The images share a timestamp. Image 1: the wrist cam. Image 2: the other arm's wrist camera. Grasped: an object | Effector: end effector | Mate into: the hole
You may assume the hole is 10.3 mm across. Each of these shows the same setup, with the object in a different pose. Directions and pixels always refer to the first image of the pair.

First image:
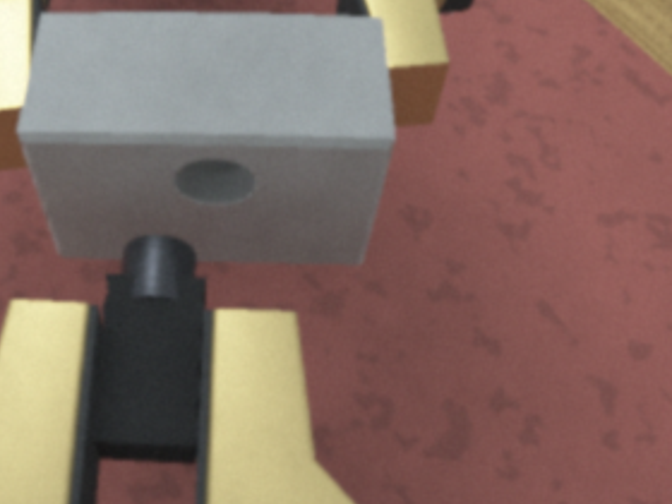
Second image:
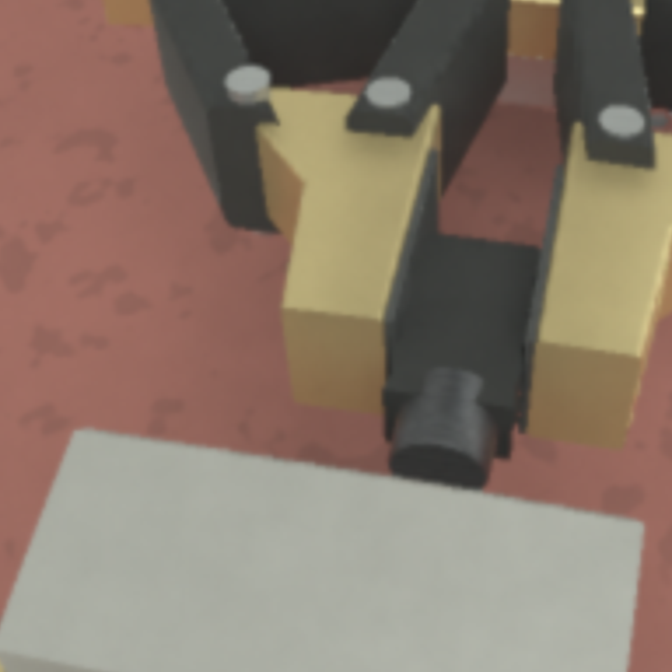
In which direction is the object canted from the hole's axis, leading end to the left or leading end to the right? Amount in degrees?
0°

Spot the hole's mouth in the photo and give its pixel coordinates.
(215, 183)

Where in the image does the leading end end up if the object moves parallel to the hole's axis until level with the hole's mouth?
(164, 194)

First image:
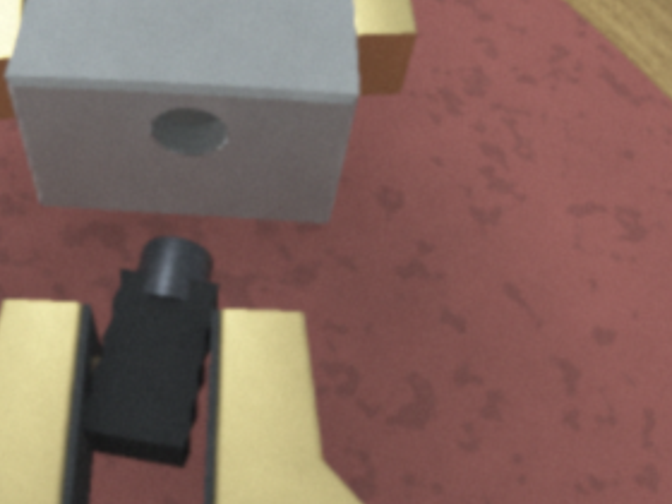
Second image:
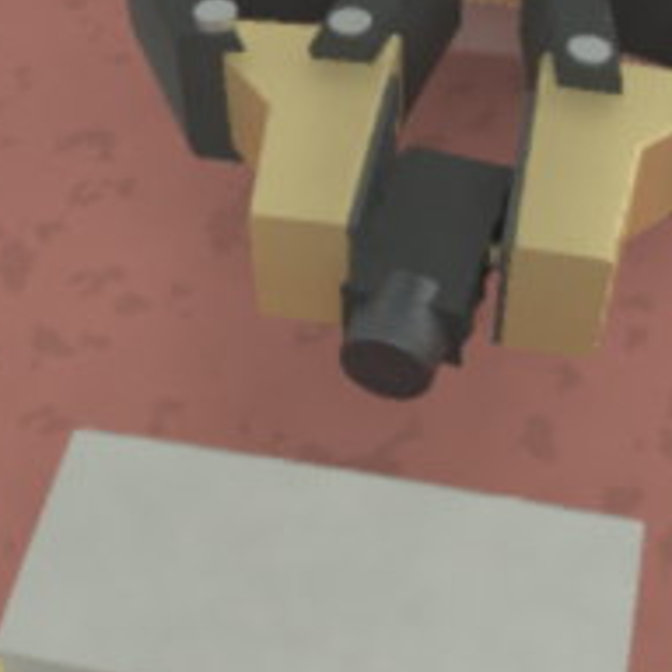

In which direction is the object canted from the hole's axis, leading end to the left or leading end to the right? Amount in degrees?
6° right

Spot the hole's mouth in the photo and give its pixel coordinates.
(189, 132)

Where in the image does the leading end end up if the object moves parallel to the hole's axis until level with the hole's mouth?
(189, 139)

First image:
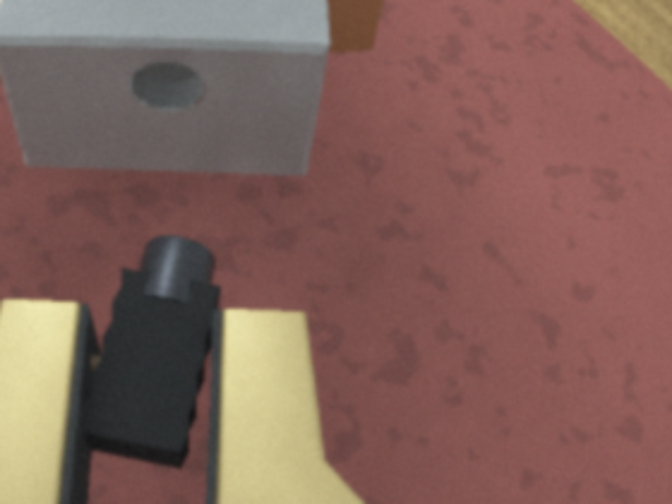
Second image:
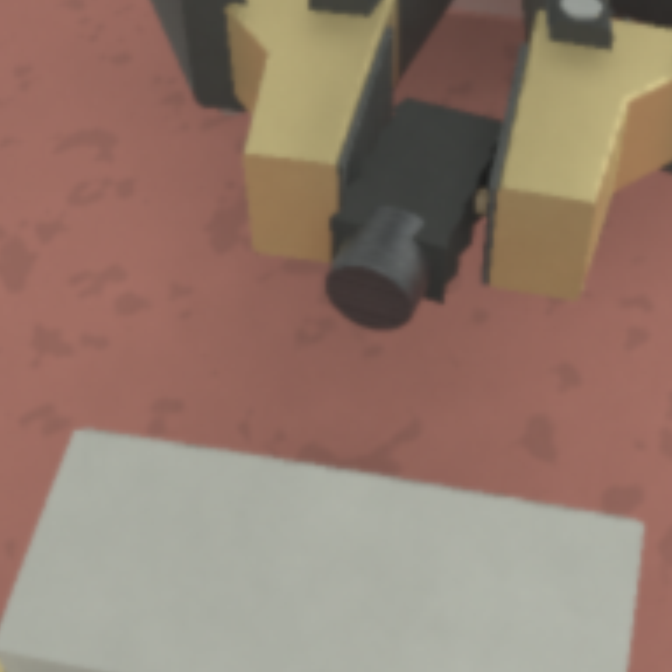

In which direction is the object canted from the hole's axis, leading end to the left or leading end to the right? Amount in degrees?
9° right

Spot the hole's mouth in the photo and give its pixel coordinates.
(167, 87)

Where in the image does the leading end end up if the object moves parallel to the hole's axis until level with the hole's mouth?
(190, 92)

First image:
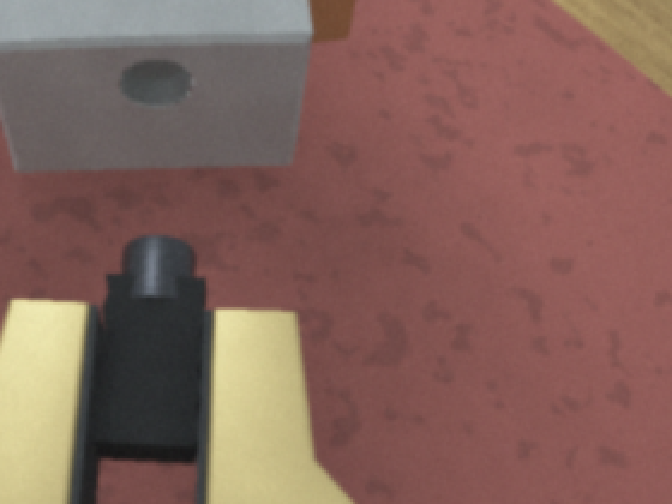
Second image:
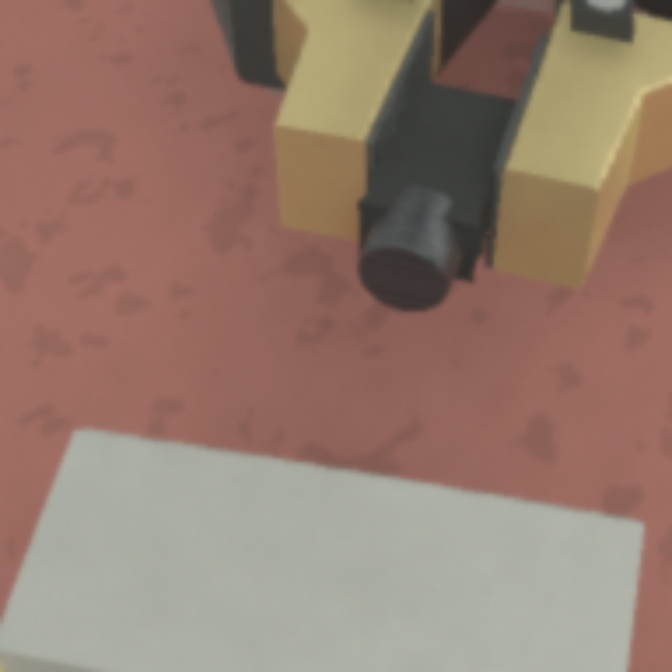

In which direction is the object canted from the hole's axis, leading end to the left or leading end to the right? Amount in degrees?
5° right

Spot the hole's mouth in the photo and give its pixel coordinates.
(156, 84)

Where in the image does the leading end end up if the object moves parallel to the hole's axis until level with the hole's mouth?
(157, 82)

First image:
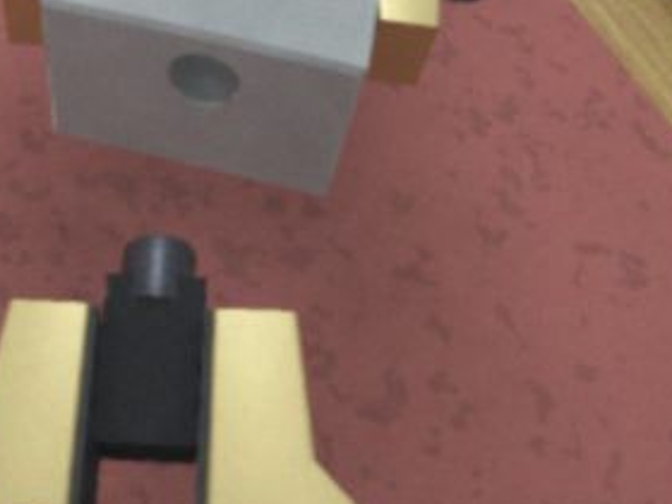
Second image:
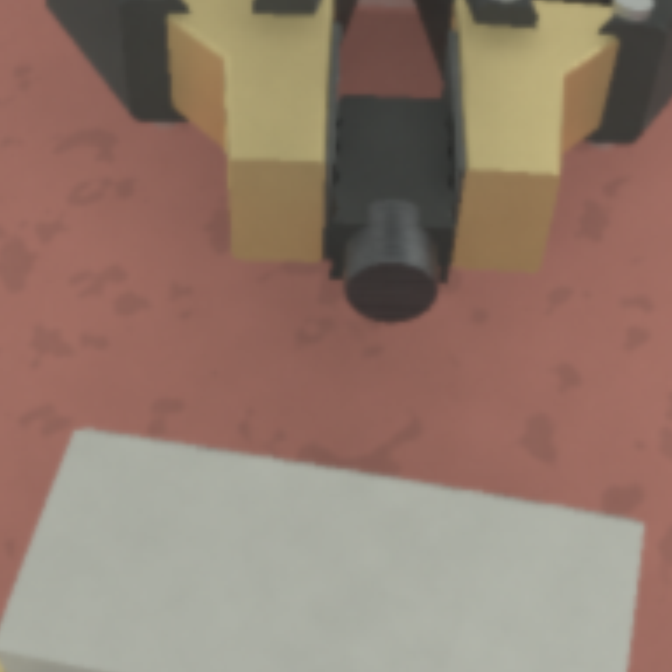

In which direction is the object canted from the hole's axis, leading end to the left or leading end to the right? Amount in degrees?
11° left

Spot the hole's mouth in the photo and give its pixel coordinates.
(202, 80)

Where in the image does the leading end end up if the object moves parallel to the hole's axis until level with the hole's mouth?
(210, 88)
